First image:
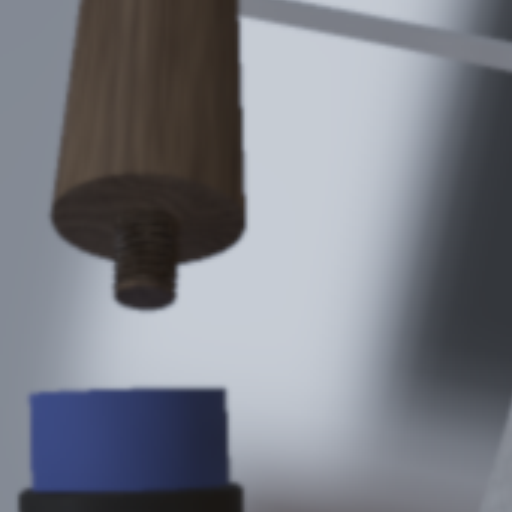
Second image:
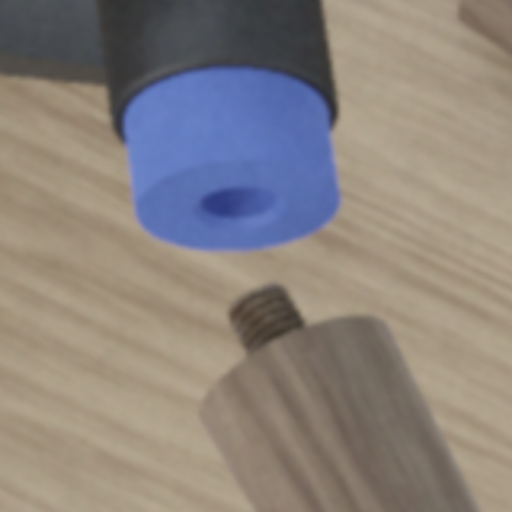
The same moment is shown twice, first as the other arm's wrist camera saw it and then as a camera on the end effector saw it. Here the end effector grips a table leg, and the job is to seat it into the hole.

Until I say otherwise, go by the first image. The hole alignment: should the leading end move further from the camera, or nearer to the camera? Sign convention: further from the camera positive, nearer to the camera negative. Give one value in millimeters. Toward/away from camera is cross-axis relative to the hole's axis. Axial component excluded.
0.5

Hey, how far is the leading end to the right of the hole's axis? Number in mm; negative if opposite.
2.2

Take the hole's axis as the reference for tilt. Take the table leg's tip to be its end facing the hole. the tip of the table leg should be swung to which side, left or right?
right

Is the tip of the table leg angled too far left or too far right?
Too far left

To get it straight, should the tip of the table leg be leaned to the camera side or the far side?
Lean it 19° to the far side.

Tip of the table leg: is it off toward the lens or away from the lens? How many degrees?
Toward the lens, 19°
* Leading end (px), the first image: (144, 299)
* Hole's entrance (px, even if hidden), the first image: (128, 391)
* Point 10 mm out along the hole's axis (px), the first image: (125, 306)
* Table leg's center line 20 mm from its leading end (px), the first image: (152, 153)
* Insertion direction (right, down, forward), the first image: [0.03, 1.00, -0.08]
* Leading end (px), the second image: (256, 301)
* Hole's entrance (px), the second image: (240, 208)
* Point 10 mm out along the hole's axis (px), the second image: (250, 288)
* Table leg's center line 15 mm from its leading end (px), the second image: (315, 409)
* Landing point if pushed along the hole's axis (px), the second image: (244, 217)
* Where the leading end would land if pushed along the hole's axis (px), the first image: (147, 390)
